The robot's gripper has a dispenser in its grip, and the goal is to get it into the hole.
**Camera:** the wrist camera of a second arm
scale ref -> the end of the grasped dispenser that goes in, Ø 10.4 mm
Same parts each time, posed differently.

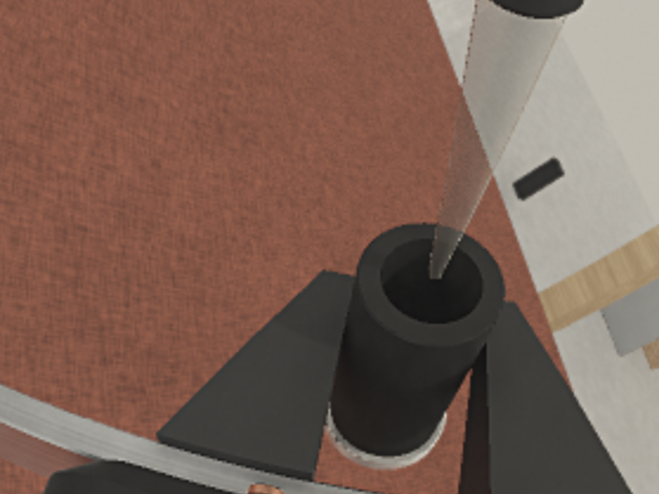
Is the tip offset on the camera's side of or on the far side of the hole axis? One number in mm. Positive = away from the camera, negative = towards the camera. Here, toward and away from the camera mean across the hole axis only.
0.0
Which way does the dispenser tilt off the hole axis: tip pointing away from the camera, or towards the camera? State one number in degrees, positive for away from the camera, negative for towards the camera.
0
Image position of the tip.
(434, 273)
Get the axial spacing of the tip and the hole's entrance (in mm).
1.7 mm

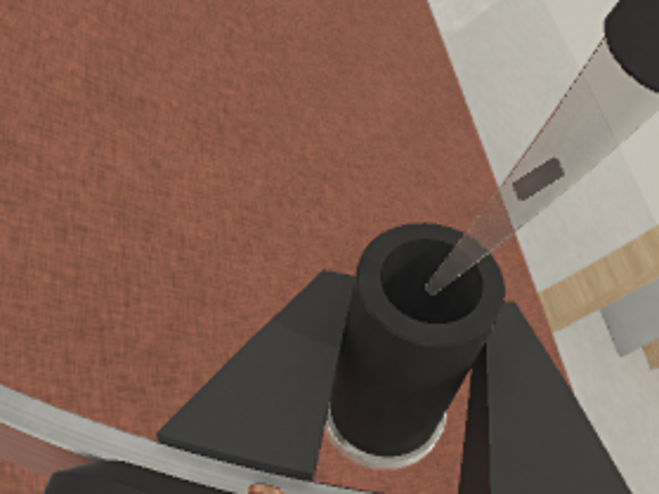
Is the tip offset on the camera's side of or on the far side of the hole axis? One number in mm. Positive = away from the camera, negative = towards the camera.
-2.0
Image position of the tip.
(431, 288)
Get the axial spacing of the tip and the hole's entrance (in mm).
0.4 mm

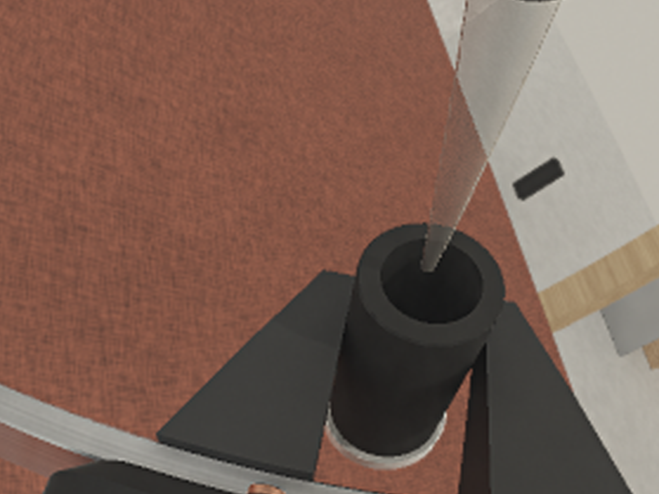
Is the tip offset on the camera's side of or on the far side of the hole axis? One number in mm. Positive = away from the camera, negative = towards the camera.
-0.6
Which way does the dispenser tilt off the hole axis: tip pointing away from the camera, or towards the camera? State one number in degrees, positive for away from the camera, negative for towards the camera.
0
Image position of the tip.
(427, 266)
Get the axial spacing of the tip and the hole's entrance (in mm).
3.8 mm

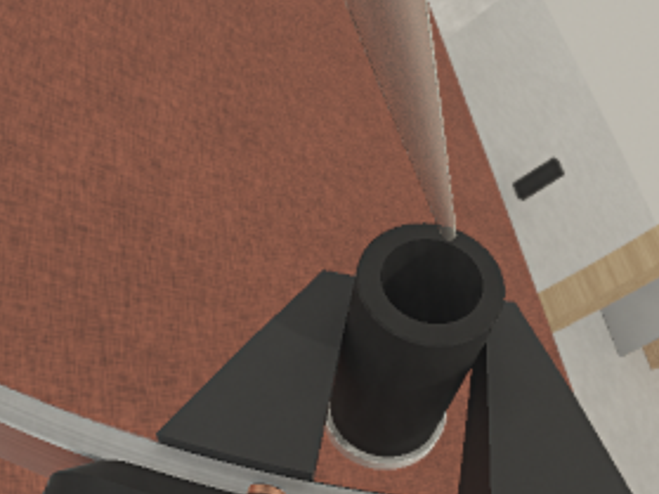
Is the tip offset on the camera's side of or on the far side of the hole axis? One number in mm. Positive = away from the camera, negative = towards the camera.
-1.3
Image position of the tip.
(449, 234)
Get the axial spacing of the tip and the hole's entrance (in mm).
13.7 mm

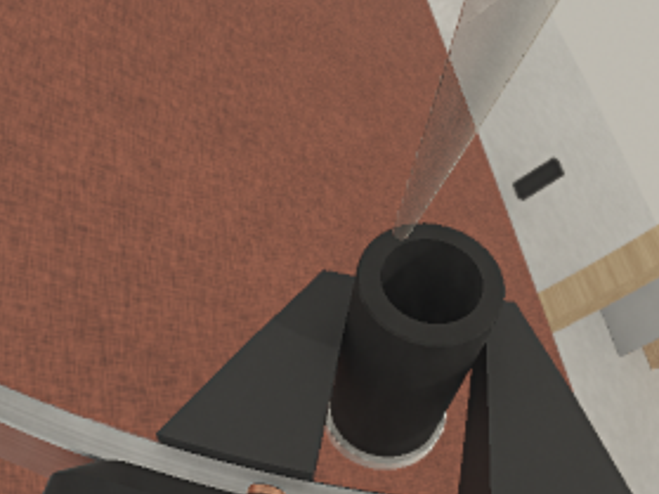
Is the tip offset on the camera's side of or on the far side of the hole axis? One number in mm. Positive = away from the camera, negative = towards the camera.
-8.8
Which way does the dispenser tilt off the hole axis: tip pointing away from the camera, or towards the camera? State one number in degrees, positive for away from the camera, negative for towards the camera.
+1
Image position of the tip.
(399, 232)
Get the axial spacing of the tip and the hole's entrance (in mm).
20.4 mm
